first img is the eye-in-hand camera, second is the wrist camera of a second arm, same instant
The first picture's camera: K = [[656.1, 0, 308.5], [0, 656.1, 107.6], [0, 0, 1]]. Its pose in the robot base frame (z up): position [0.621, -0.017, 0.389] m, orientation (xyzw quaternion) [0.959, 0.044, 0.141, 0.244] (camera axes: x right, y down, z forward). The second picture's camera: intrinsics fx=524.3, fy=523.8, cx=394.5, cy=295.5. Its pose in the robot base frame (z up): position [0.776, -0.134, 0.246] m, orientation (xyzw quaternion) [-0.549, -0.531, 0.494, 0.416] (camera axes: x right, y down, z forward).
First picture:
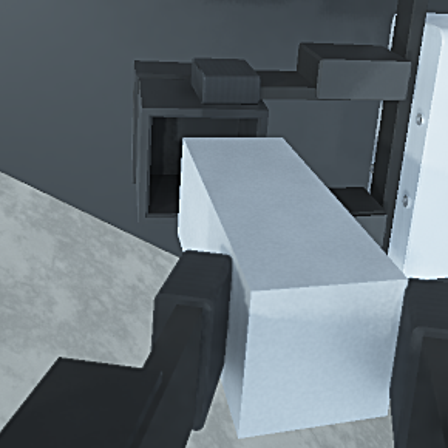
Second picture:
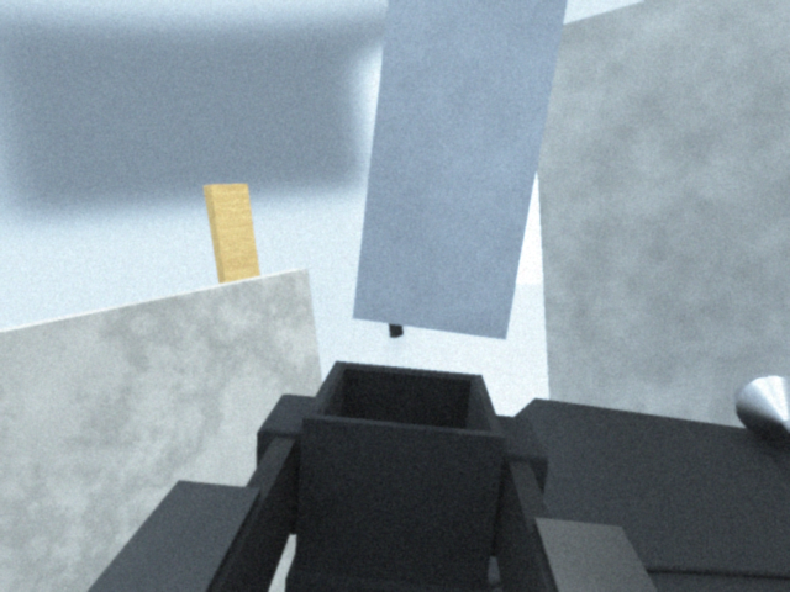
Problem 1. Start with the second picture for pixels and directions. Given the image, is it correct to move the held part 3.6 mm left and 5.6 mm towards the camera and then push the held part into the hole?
No. That move goes the wrong way. Tilt the held part's back end 3° left and 3° away from the camera, pivoting on its tip. Shift the held part 3.6 mm left and 5.6 mm away from the camera. Then guide it straight in.
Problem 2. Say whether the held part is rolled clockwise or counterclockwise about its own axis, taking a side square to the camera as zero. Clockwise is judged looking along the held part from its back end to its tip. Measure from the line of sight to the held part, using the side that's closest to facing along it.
counterclockwise
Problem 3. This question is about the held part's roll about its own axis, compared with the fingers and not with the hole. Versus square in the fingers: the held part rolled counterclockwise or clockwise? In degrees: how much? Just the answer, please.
0°
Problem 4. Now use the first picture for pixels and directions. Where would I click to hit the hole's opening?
(203, 167)
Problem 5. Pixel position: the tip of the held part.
(230, 185)
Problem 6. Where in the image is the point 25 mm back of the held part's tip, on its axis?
(248, 218)
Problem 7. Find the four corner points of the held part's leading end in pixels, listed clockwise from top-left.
(183, 137), (282, 137), (273, 228), (177, 233)
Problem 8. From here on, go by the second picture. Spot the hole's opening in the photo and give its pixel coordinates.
(406, 392)
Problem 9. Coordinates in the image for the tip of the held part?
(428, 311)
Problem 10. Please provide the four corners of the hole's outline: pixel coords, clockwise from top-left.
(345, 365), (471, 377), (486, 429), (321, 413)
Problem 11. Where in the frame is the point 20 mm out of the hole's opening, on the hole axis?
(413, 313)
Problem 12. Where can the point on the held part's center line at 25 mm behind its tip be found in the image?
(445, 201)
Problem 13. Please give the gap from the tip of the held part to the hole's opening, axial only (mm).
22.1
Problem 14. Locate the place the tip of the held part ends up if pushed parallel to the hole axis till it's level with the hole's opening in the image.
(420, 402)
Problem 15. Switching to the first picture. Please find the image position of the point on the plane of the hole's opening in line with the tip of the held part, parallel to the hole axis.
(220, 158)
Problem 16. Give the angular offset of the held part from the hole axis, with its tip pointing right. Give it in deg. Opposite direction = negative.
-4
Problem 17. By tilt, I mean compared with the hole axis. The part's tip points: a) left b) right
a
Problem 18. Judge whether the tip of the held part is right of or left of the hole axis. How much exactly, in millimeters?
6.5 mm right
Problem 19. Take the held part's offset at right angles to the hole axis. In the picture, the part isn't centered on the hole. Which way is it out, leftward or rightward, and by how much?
Rightward, 6.5 mm
